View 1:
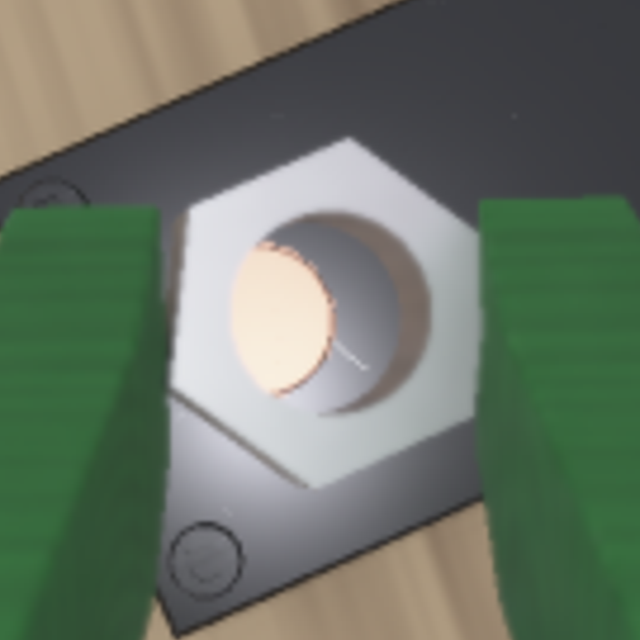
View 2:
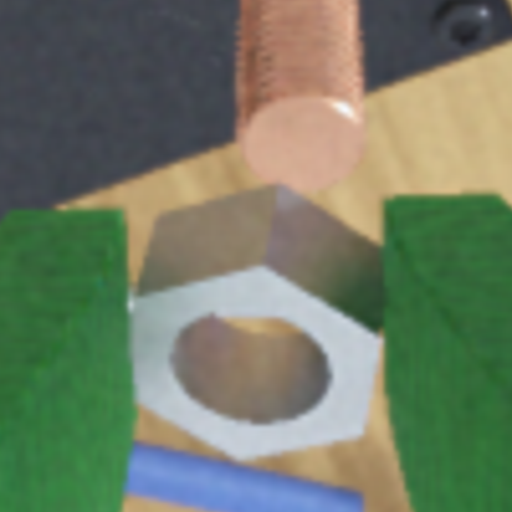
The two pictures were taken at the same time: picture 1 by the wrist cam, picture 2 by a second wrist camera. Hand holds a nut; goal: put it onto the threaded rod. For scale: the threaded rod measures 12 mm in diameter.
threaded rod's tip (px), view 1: [257, 321]
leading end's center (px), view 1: [307, 318]
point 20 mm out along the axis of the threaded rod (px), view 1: [257, 310]
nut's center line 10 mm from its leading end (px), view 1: [331, 312]
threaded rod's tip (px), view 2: [302, 146]
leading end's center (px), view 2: [267, 279]
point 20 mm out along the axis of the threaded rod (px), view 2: [307, 299]
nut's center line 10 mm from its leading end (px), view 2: [250, 366]
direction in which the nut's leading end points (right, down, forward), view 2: [0.16, -0.63, 0.76]
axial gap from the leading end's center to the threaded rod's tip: 18.1 mm
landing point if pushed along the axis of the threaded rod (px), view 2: [266, 143]
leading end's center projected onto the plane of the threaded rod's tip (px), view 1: [301, 326]
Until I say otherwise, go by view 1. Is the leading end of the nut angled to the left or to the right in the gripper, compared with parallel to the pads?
left
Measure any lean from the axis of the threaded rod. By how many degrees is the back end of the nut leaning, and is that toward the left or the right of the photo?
8°, toward the right.
